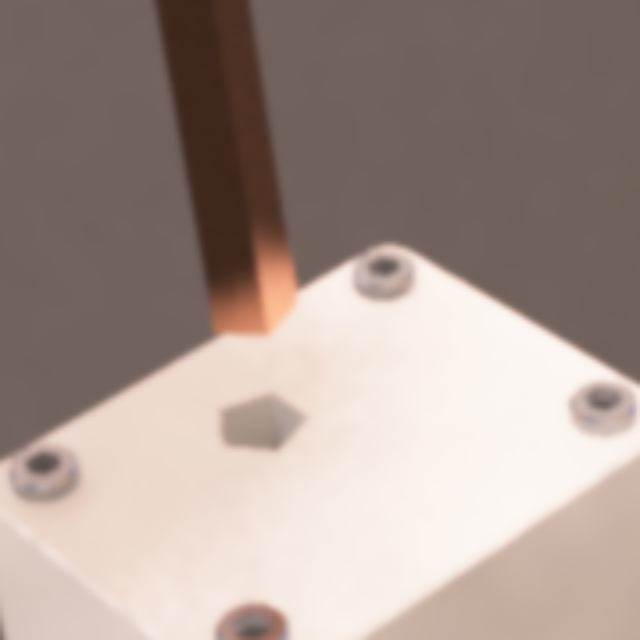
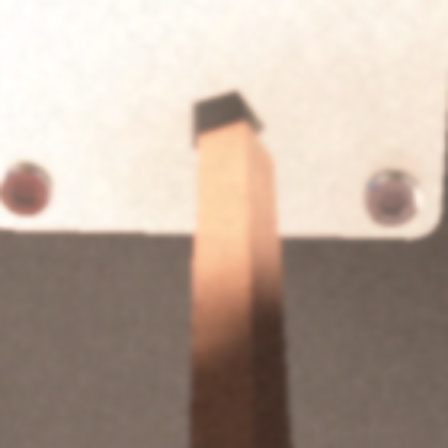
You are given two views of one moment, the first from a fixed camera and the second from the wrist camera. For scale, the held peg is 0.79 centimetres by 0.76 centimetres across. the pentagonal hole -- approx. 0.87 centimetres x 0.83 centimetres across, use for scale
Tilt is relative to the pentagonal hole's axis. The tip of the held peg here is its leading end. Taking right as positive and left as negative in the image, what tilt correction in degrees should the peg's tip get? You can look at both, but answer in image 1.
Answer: -2°
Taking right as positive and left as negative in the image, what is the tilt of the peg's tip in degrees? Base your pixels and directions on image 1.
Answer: 2°
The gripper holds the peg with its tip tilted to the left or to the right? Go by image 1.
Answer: The tip is tilted to the right.
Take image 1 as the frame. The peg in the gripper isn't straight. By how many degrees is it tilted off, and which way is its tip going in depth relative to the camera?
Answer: 2°, tip away from the camera
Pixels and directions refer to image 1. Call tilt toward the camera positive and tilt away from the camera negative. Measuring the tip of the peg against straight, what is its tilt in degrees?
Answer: -2°
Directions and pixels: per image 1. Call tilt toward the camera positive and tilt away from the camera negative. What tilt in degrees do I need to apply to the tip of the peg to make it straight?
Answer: +2°
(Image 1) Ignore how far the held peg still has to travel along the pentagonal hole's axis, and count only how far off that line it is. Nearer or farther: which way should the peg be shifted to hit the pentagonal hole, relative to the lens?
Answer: Farther
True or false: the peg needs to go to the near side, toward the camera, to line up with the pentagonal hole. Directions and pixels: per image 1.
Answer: False
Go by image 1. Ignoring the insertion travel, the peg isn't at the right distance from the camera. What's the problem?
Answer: It's too close to the camera.
